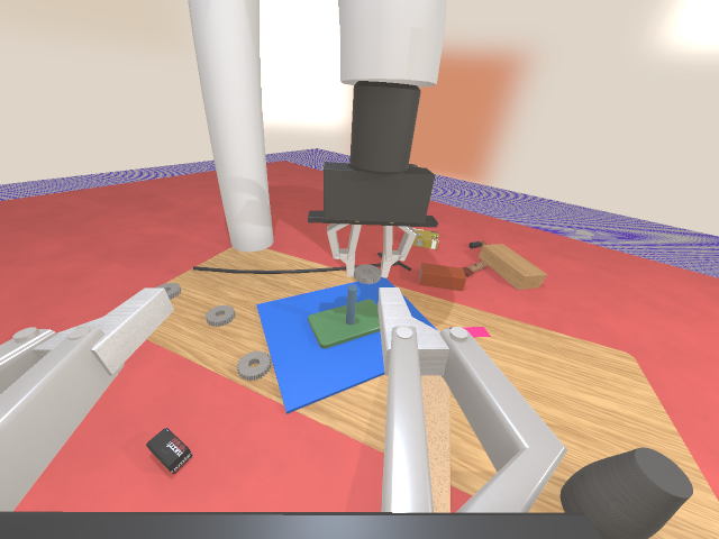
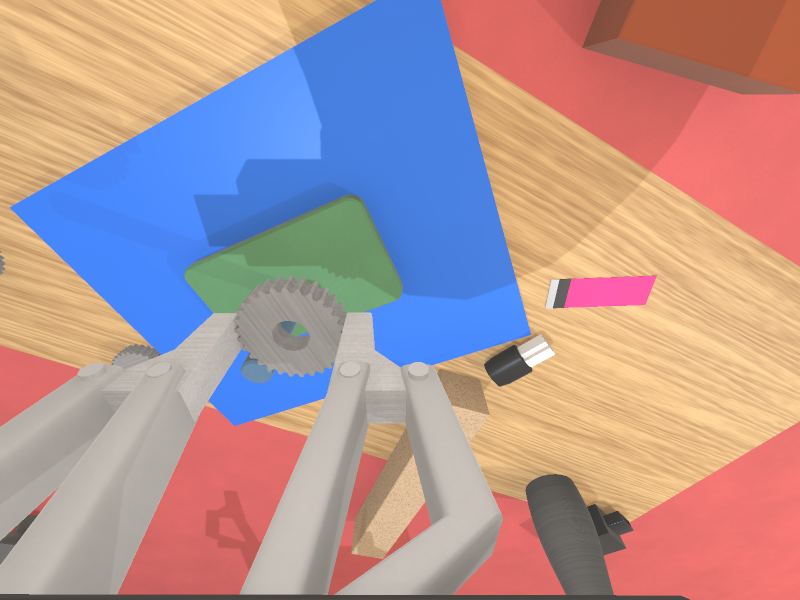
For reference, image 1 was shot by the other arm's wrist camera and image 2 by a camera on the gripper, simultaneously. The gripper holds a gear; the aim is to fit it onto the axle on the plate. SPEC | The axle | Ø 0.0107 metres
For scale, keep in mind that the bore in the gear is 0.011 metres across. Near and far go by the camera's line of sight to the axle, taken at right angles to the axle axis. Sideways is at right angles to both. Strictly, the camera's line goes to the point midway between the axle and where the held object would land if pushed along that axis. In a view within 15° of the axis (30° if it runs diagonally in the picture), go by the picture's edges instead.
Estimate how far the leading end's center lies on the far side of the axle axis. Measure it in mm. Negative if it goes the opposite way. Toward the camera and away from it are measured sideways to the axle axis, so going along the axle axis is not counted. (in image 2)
-27.8

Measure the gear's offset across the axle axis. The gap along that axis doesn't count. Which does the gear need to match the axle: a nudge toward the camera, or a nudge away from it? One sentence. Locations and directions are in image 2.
It needs a nudge away from the camera.

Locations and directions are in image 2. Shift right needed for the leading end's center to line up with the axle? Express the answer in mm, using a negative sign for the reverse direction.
-4.6

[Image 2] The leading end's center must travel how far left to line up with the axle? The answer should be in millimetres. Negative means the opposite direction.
4.6

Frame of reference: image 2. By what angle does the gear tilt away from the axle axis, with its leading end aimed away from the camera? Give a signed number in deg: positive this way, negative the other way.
0

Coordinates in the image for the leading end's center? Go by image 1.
(366, 276)

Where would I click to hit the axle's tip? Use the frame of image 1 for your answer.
(352, 287)

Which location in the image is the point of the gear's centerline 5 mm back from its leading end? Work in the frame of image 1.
(367, 272)

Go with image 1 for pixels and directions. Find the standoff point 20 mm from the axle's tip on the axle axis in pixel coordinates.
(353, 272)

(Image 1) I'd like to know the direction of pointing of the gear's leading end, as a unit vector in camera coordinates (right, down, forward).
[-0.07, 0.82, 0.56]

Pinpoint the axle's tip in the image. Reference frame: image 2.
(255, 373)

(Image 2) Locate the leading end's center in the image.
(297, 322)

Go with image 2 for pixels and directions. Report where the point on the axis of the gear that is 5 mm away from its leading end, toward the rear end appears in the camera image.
(293, 332)

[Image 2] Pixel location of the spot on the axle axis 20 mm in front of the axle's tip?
(230, 421)

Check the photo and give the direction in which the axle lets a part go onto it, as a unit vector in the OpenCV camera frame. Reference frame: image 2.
[0.00, -0.52, 0.85]

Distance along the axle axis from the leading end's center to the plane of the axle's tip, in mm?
0.2 mm

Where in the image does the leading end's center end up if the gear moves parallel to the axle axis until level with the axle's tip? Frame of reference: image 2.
(297, 322)

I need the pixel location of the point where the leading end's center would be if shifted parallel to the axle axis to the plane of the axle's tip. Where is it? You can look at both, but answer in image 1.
(366, 276)

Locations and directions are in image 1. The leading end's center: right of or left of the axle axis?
Right

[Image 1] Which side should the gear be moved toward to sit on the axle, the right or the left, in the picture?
left
